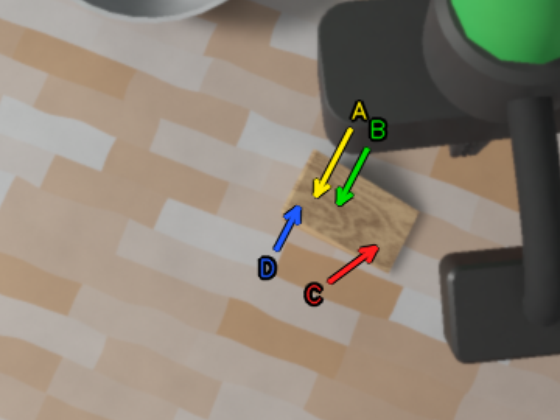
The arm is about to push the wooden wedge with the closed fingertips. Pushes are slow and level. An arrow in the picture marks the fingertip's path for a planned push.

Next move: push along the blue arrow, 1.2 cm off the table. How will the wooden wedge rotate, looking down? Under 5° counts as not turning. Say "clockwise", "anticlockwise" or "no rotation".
clockwise
